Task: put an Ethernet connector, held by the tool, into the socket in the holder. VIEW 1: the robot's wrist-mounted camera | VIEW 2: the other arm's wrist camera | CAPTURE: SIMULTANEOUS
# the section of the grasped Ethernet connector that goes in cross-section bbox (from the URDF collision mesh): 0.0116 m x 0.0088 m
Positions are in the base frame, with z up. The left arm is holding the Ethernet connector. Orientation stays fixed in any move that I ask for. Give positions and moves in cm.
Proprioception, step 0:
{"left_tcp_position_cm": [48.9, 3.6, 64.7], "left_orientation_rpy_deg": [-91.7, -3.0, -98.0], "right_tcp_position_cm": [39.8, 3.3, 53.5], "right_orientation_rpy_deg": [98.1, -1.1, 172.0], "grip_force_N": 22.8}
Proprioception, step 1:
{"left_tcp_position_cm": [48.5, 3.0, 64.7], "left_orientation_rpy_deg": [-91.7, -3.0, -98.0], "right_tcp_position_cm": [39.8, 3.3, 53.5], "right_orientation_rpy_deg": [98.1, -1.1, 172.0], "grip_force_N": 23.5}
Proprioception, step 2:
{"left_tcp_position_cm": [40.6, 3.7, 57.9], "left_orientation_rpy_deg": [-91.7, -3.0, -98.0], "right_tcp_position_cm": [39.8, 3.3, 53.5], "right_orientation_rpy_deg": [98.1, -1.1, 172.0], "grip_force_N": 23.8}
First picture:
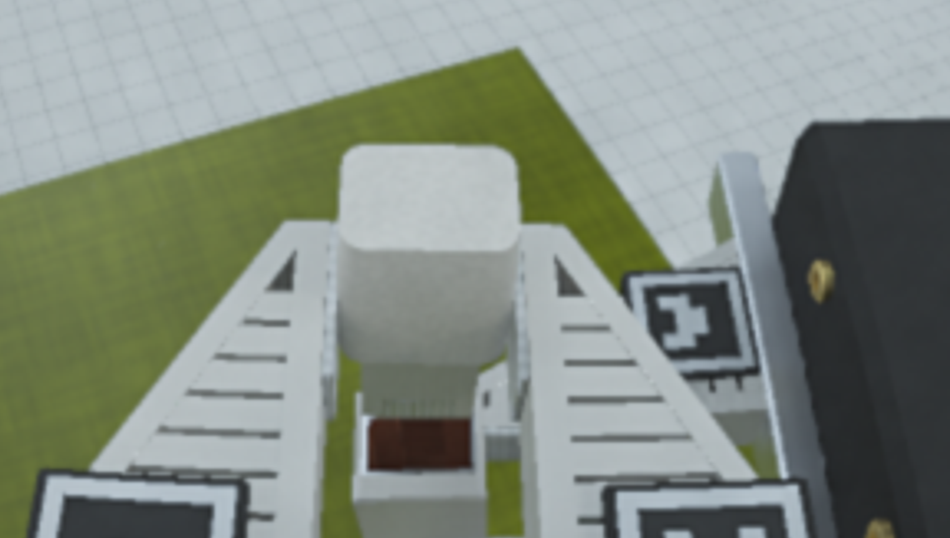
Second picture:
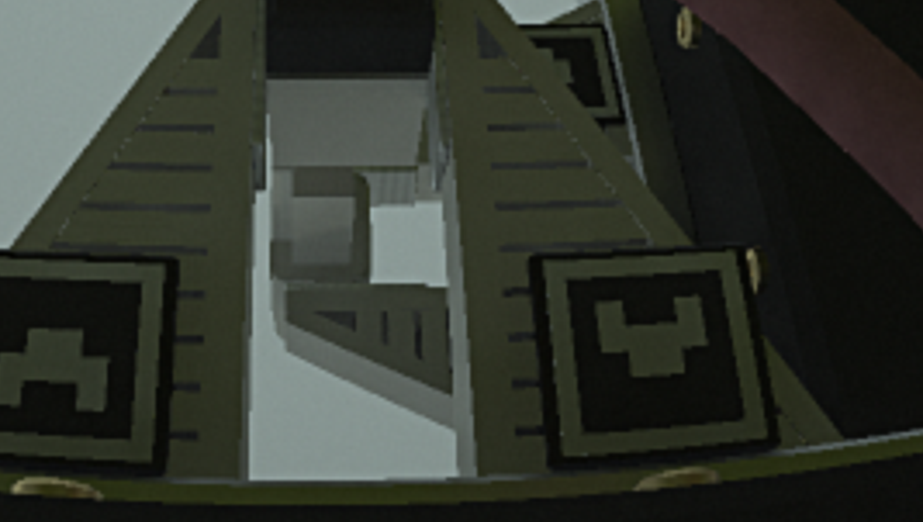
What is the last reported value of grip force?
23.8 N
